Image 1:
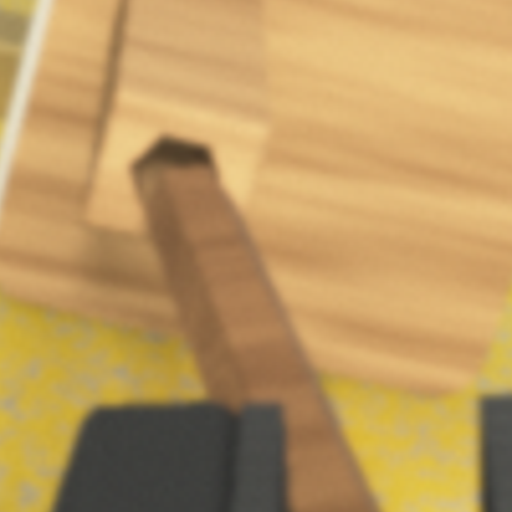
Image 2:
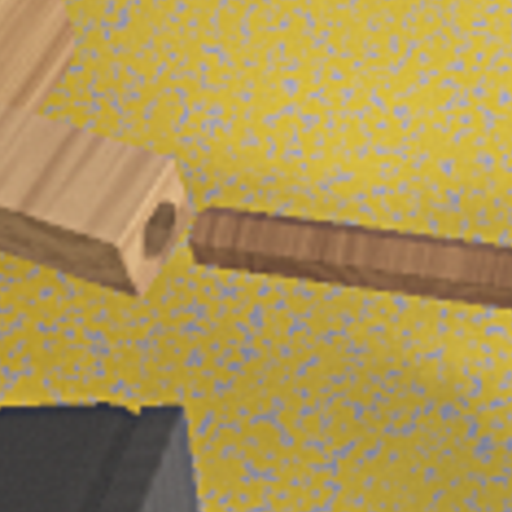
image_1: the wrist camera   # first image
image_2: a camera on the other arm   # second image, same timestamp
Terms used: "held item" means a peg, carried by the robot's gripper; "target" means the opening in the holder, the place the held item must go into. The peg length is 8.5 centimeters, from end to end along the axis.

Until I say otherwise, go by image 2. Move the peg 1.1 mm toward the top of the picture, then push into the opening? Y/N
No. That move goes the wrong way. Tilt the peg's back end 9.3 degrees toward the bottom of the picture, pivoting on its tip. Twist it 18.8 degrees clockwise, as seen from its back end. Shift the peg 1.1 mm toward the bottom of the picture. Then slide it straight in.
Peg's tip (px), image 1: (188, 204)
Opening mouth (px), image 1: (175, 178)
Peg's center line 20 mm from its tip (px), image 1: (225, 296)
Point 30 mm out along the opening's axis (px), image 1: (167, 341)
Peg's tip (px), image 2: (202, 234)
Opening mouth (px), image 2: (158, 229)
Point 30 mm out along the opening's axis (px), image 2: (371, 300)
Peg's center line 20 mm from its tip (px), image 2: (349, 255)
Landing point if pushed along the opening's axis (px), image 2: (162, 221)
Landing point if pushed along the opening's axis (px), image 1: (189, 177)
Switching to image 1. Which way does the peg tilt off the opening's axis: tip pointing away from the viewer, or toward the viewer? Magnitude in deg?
Away, 4.2 degrees
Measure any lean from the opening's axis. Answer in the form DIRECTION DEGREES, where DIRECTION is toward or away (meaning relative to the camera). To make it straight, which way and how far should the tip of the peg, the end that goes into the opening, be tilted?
toward 4.2
